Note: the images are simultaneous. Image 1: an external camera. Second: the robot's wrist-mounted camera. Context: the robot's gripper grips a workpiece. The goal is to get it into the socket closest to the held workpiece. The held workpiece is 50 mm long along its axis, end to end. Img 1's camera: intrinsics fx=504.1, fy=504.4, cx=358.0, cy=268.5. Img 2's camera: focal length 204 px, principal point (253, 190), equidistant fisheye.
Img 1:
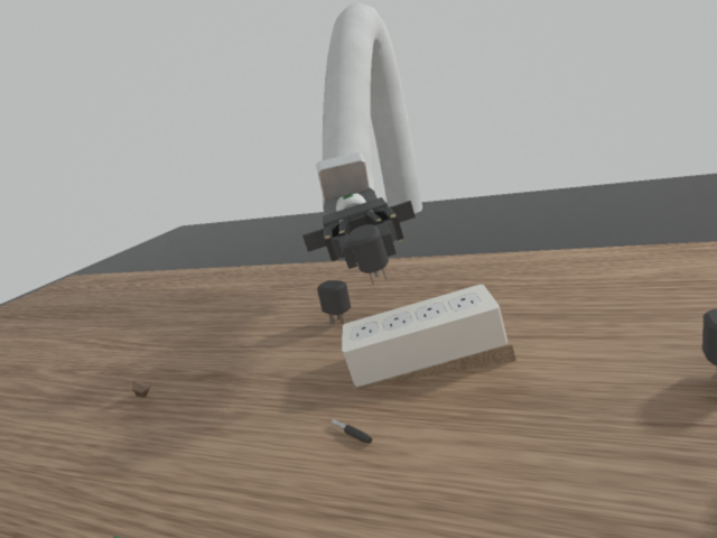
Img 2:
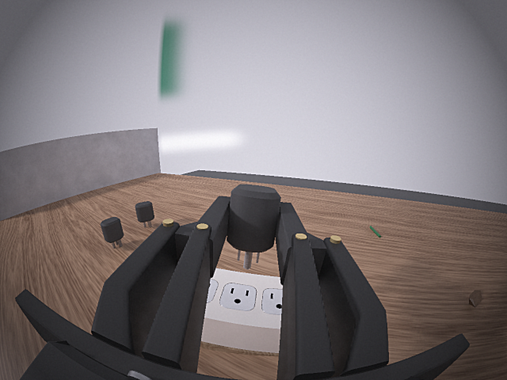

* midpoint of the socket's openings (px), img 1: (397, 321)
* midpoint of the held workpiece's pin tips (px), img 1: (378, 278)
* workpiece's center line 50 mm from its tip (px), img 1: (363, 232)
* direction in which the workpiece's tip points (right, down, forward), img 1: [0.30, 0.85, 0.44]
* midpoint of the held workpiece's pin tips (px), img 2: (247, 263)
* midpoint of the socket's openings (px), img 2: (238, 296)
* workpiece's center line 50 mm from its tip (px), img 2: (256, 188)
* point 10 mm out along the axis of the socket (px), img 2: (239, 287)
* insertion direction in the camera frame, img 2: [-0.09, 0.96, 0.28]
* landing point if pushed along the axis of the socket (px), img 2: (243, 306)
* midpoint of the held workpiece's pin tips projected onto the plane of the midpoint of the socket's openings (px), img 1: (390, 318)

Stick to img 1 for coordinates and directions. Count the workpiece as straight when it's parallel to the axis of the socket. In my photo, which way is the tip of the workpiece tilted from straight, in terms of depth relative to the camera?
Away from the camera

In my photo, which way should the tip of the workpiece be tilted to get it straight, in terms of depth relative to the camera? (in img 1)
Toward the camera

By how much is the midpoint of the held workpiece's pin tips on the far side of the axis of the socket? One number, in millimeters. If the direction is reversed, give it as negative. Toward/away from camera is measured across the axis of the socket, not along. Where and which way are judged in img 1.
10.5

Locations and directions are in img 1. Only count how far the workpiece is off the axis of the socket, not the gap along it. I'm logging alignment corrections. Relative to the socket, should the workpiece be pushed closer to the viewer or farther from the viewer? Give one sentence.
It should be pushed closer to the viewer.

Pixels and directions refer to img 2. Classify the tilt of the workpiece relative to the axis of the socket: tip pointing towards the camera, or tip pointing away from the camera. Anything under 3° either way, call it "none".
towards
